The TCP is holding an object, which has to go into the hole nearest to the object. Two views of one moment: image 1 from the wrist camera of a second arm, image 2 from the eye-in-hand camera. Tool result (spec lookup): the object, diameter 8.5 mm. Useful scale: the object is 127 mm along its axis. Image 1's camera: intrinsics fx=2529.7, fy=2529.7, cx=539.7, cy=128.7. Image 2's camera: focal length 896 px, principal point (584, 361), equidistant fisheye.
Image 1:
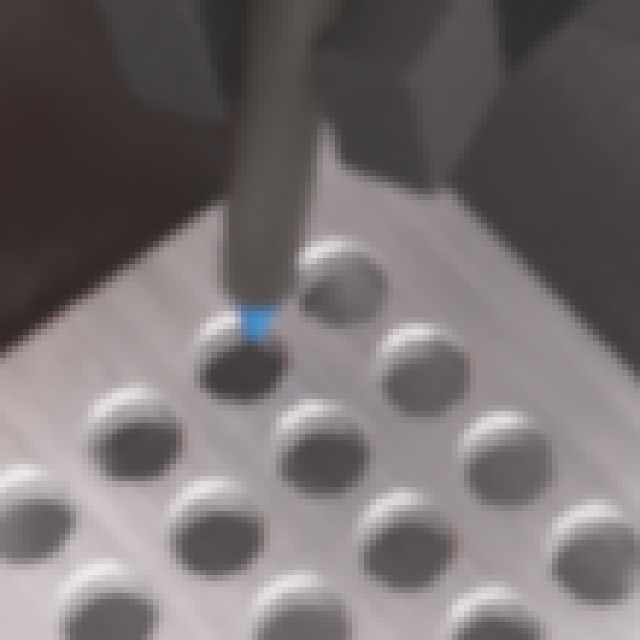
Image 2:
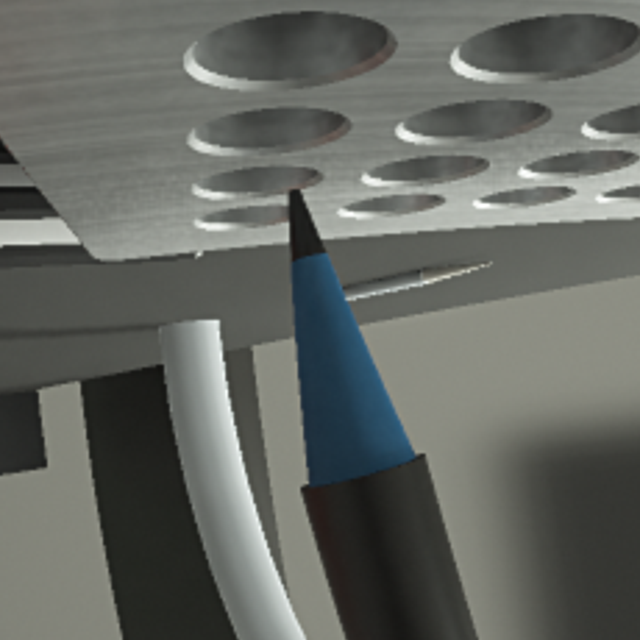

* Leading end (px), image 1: (251, 345)
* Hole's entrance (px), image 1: (240, 360)
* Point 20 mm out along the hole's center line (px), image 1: (227, 274)
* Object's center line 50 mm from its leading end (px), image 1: (276, 135)
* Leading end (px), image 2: (293, 190)
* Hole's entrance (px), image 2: (269, 133)
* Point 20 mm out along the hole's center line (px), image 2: (299, 432)
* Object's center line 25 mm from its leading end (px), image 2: (388, 562)
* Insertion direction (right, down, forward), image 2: [-0.12, -0.99, -0.01]
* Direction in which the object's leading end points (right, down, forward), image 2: [-0.25, -0.97, -0.02]
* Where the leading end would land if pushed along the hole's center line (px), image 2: (289, 128)
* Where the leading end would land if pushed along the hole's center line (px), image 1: (253, 362)

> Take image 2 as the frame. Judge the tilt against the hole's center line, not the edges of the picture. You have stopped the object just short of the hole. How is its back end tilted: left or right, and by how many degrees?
Right, 7°

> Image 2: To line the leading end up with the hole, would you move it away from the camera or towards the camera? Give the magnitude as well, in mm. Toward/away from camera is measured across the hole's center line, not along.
Away, 0.8 mm

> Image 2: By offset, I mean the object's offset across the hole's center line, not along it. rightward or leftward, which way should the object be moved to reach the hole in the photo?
leftward

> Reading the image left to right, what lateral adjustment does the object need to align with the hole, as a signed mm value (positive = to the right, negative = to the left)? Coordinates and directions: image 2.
-1.3 mm

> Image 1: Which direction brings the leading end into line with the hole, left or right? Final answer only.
Left
